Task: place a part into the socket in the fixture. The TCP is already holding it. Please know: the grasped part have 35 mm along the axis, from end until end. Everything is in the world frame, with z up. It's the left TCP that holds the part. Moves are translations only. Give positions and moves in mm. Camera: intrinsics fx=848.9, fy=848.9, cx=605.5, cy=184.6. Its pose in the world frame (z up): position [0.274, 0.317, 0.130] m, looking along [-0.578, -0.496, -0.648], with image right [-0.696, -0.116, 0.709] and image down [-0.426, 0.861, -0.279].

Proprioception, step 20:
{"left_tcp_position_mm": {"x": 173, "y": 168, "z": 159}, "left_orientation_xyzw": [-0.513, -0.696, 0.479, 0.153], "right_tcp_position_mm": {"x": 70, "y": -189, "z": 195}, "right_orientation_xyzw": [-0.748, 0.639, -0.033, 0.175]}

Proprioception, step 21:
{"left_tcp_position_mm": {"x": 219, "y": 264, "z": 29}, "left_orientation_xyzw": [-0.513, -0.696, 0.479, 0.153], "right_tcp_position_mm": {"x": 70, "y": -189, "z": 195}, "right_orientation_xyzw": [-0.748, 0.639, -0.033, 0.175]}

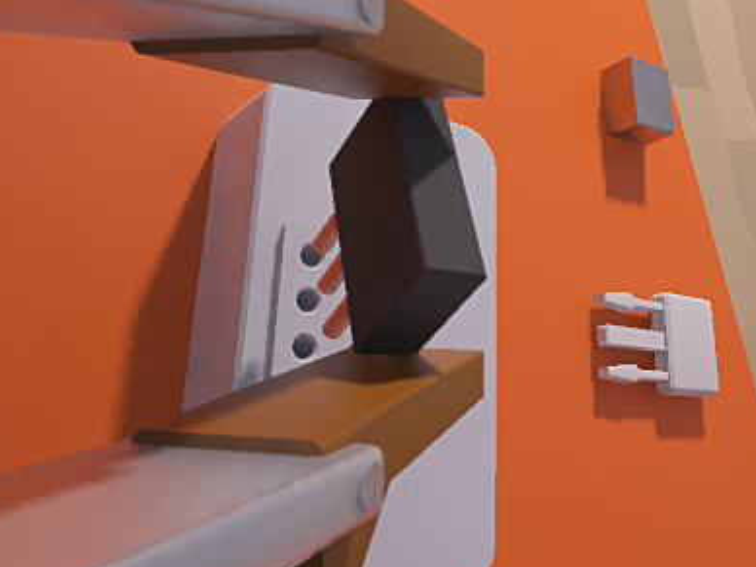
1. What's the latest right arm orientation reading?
[-0.748, 0.639, -0.033, 0.175]

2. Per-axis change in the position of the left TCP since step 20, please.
{"x": 46, "y": 96, "z": -130}

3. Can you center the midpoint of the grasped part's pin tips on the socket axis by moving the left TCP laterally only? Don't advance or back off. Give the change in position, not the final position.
{"x": -3, "y": -1, "z": 0}

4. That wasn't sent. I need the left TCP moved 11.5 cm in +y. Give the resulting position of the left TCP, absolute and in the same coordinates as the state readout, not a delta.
{"x": 219, "y": 379, "z": 29}
